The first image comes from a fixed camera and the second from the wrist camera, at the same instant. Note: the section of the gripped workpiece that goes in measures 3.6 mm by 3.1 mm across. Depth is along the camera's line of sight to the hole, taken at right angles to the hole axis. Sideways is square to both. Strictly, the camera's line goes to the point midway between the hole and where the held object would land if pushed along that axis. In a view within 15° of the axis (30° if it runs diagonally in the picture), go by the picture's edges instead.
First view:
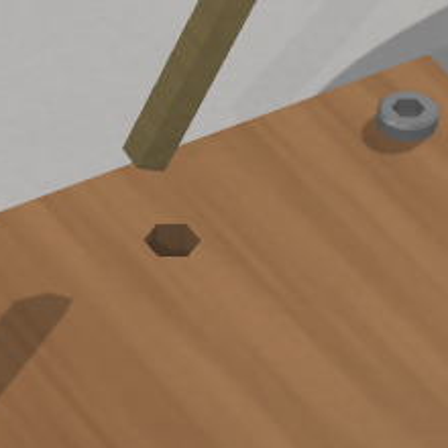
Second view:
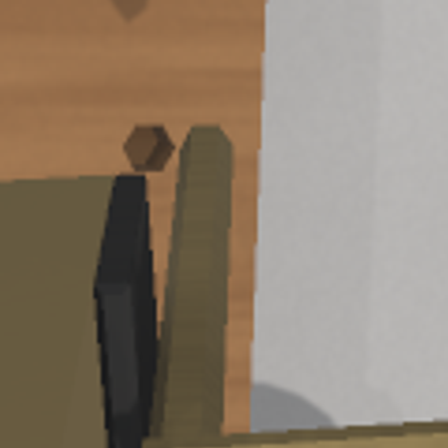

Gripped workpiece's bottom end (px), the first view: [147, 153]
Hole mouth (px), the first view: [172, 240]
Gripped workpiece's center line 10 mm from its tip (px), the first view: [197, 58]
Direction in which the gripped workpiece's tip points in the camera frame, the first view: [-0.23, 0.52, 0.82]
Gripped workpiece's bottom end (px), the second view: [206, 146]
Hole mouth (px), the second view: [148, 148]
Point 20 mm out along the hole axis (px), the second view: [237, 186]
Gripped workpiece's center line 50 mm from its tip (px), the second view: [189, 388]
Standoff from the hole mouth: 6 mm
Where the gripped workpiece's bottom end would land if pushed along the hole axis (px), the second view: [180, 136]
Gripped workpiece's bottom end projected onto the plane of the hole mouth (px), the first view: [143, 225]

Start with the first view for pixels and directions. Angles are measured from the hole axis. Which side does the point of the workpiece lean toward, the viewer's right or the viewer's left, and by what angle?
The viewer's left, 16.4°

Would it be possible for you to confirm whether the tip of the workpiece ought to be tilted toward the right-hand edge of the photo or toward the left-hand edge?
It ought to be tilted toward the right-hand edge.

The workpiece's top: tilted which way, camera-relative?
Toward the camera.

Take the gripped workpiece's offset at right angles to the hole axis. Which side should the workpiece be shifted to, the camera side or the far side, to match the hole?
The camera side, 1 mm.

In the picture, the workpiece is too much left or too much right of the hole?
Too much left

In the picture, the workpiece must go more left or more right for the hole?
More right

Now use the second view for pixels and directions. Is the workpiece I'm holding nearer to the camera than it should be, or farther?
It's farther than it should be.
